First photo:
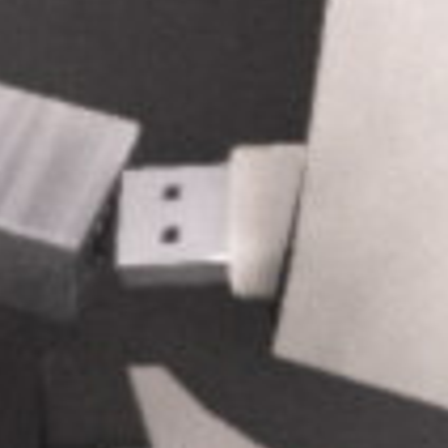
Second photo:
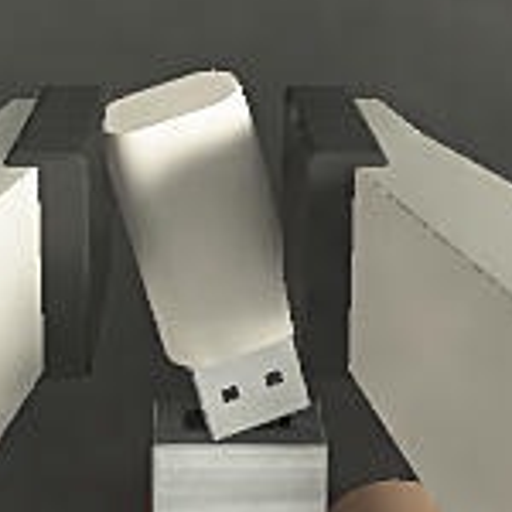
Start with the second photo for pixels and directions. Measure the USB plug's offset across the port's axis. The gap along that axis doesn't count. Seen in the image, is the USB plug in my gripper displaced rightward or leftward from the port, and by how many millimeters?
Rightward, 2 mm
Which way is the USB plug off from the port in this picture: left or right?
right
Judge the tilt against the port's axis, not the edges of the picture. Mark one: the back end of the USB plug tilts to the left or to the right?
left
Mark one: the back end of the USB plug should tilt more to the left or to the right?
right
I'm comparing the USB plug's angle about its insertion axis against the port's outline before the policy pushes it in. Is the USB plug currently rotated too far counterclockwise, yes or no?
Yes.
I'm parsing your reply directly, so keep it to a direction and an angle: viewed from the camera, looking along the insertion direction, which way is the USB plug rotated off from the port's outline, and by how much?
counterclockwise 13°
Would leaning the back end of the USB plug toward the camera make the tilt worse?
Yes
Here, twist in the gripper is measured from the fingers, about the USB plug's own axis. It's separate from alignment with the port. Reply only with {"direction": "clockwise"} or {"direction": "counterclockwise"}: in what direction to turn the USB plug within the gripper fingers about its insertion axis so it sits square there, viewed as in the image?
{"direction": "clockwise"}
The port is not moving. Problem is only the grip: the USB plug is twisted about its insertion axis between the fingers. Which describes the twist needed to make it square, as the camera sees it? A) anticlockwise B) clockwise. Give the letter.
B
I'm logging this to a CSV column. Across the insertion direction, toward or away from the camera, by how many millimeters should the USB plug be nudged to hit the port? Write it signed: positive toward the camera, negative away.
-2
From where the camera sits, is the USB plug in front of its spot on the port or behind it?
in front
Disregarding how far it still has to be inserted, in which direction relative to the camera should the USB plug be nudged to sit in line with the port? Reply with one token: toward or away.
away
